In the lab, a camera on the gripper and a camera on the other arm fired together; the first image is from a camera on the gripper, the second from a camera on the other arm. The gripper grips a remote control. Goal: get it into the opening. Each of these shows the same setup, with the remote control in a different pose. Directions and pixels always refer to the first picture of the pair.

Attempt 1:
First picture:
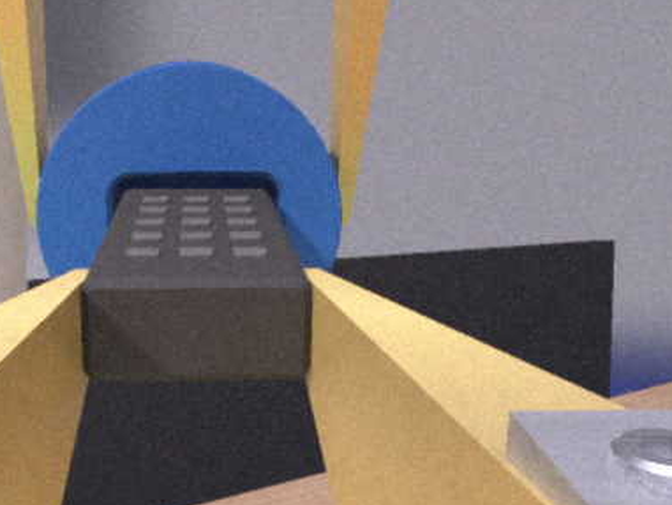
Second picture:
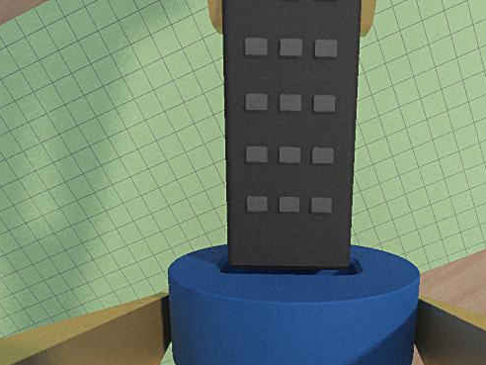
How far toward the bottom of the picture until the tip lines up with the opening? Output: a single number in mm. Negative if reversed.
0.0
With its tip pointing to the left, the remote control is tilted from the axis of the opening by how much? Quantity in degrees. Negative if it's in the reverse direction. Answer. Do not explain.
0
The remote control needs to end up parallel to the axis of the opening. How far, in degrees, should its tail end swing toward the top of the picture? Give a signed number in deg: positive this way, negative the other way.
0
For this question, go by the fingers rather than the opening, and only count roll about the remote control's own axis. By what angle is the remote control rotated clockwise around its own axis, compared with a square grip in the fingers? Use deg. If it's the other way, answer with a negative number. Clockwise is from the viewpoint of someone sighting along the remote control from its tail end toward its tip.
0
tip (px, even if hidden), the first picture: (196, 222)
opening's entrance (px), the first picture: (196, 221)
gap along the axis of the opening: 0.2 mm

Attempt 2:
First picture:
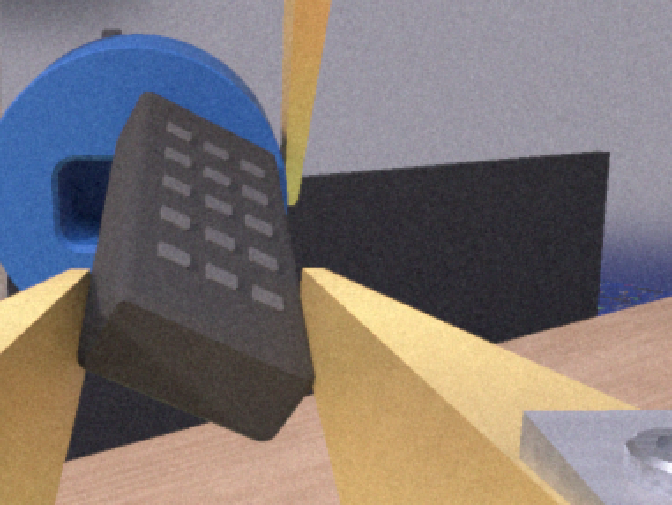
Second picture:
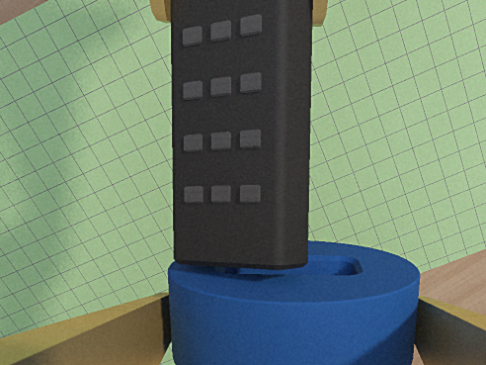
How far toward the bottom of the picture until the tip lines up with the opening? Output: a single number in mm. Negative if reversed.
12.7
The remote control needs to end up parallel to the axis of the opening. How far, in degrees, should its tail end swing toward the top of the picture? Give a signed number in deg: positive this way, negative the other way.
10
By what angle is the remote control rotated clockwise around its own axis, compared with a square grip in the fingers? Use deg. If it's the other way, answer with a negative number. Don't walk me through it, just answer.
28
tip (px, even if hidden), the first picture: (196, 150)
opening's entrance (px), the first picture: (142, 204)
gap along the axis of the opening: 2.6 mm

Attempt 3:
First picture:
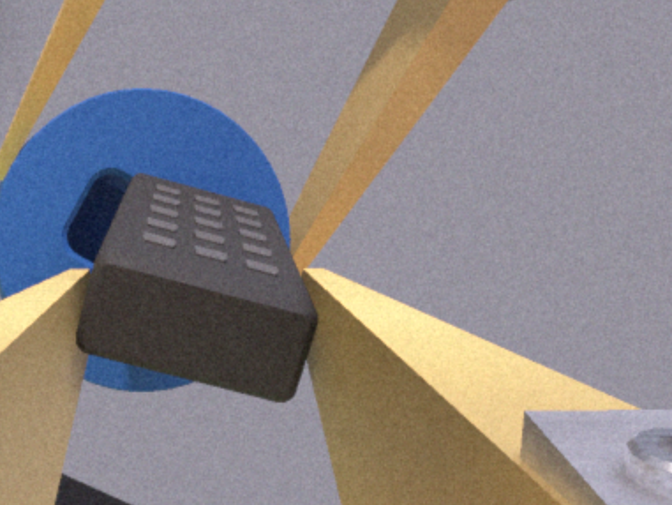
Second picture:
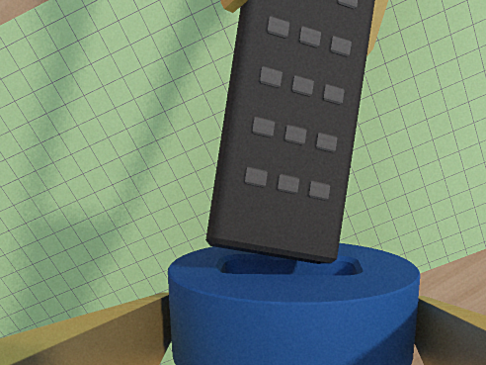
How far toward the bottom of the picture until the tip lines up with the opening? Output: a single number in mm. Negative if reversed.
5.3
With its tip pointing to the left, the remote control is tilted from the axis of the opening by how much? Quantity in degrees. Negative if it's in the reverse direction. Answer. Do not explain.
-15
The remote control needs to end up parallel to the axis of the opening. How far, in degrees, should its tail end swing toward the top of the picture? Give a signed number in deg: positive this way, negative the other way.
11
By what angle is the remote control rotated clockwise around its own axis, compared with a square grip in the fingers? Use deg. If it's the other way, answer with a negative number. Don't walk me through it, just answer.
16
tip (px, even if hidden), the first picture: (196, 222)
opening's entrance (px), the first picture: (154, 246)
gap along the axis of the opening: 4.6 mm

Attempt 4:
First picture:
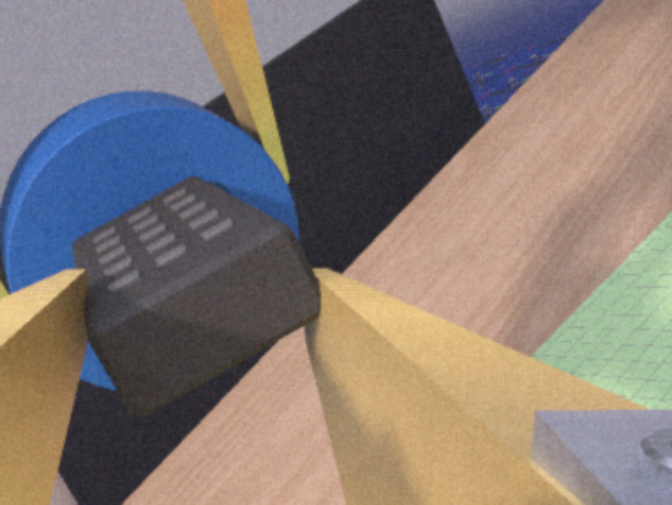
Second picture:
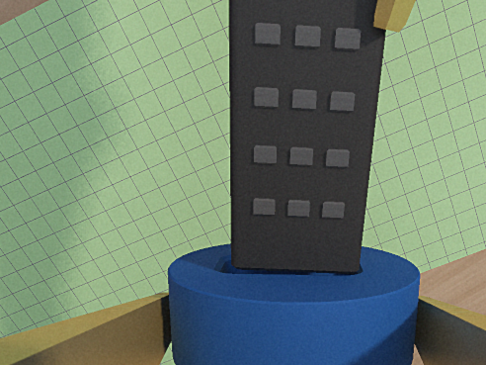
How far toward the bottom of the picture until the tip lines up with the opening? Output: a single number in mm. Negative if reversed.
5.5
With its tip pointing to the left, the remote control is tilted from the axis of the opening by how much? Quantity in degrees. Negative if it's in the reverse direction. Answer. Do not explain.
-6
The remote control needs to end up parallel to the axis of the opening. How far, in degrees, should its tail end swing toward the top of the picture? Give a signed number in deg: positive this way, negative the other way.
-9
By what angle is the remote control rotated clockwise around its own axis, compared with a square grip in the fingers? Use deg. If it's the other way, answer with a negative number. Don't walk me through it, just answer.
-28
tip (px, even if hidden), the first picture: (149, 236)
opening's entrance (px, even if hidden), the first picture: (165, 255)
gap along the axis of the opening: 2.4 mm

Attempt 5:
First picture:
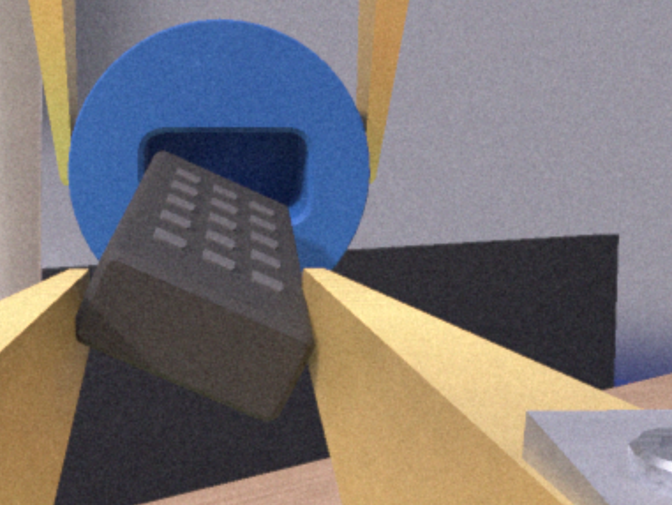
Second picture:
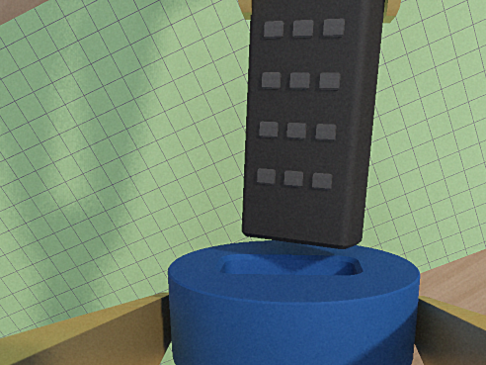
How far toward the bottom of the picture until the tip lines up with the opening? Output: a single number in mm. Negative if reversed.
-6.0
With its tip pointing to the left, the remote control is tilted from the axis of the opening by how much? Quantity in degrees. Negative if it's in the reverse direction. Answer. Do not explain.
-3
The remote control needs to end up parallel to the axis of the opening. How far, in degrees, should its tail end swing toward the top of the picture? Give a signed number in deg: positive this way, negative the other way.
3
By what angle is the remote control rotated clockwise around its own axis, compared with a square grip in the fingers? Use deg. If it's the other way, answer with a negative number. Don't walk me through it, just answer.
24
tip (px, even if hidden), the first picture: (211, 208)
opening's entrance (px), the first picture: (226, 177)
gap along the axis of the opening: 5.4 mm

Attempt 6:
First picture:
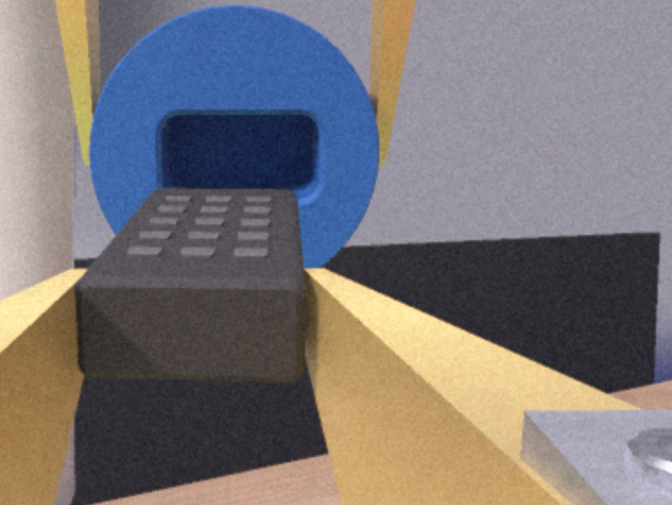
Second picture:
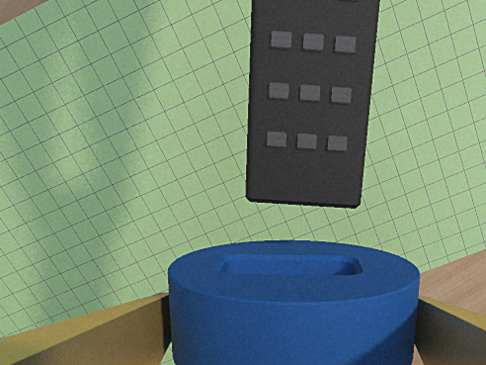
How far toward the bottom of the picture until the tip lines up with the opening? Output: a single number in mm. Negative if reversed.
-12.1
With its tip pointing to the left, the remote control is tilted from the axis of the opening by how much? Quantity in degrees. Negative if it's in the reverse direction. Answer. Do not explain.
-3
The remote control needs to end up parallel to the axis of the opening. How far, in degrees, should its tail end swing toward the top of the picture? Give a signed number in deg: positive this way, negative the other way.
0
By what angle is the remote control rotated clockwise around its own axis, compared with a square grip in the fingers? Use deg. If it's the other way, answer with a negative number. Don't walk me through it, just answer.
0
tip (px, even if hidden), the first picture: (223, 221)
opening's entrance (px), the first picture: (240, 158)
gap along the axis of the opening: 15.3 mm
